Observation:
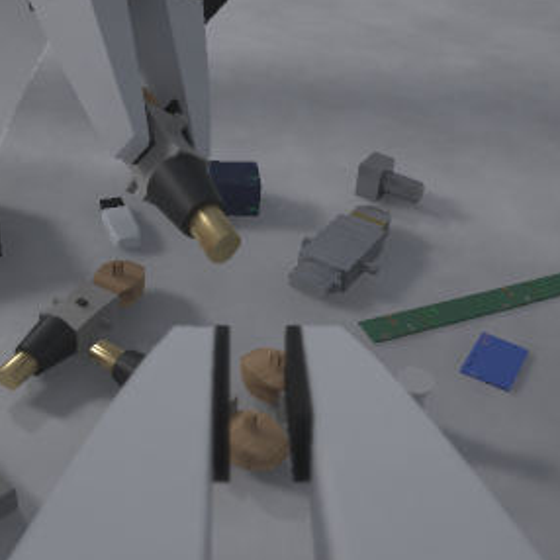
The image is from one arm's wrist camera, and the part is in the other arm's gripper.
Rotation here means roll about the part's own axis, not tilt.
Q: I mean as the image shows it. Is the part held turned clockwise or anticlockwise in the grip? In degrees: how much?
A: clockwise, 7°
